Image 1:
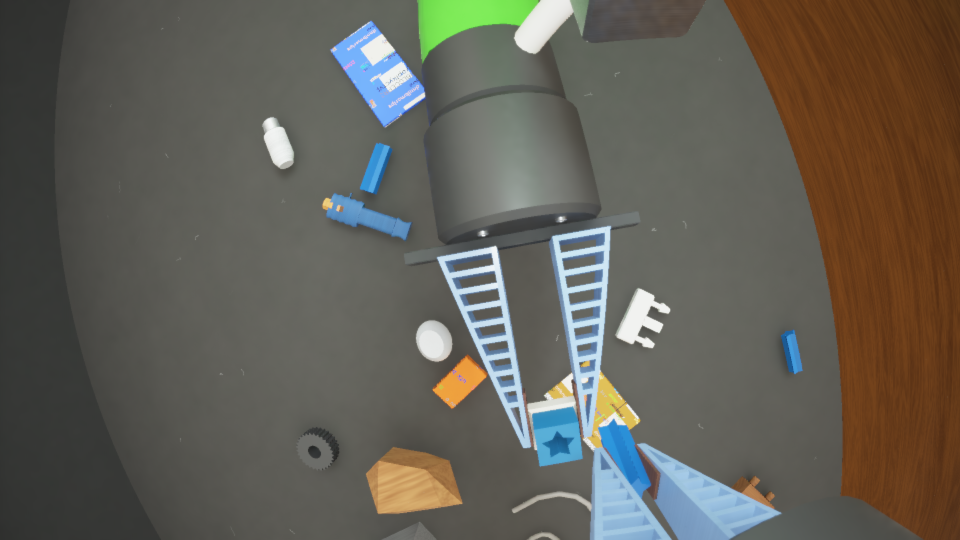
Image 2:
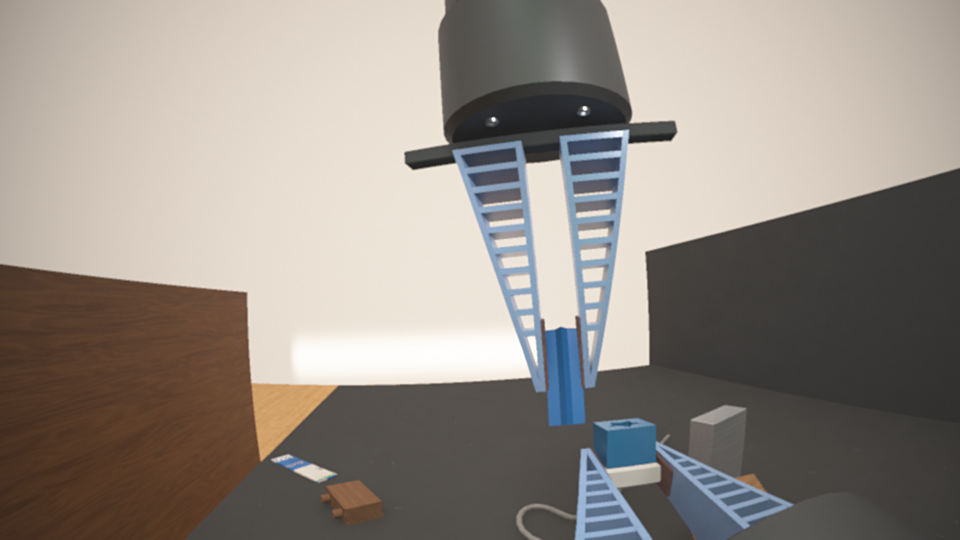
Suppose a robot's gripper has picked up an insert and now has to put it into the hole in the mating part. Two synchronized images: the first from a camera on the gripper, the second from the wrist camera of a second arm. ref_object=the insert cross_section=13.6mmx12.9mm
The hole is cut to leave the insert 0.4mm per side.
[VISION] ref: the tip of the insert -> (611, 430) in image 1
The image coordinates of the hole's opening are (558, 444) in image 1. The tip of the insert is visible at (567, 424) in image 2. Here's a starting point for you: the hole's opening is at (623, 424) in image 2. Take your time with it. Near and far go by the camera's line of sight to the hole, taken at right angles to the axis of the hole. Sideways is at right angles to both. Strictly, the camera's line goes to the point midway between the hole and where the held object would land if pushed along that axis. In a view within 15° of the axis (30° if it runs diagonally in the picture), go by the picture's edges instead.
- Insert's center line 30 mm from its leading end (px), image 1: (629, 477)
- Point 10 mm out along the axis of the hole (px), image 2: (623, 399)
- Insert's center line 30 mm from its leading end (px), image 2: (562, 348)
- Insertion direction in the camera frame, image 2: [0.02, 0.98, -0.21]
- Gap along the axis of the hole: 2.4 mm
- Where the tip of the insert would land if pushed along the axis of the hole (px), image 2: (567, 430)
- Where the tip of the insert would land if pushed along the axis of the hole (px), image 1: (610, 427)
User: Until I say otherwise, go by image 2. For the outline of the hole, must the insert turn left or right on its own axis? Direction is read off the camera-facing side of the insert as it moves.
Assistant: Right
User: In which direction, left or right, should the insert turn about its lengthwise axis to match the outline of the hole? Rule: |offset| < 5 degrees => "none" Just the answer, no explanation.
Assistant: Right
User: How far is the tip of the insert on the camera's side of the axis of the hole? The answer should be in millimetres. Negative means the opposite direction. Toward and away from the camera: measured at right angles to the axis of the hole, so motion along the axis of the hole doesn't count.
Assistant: 10.0
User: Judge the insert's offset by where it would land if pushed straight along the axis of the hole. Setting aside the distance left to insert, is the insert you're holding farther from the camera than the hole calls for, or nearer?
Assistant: Nearer
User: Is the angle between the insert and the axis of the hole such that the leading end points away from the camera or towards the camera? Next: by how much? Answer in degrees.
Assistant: Towards, 8 degrees
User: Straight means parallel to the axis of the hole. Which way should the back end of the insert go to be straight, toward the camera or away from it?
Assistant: Toward the camera, by 8°.
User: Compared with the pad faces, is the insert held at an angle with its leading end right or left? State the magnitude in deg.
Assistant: 0 degrees
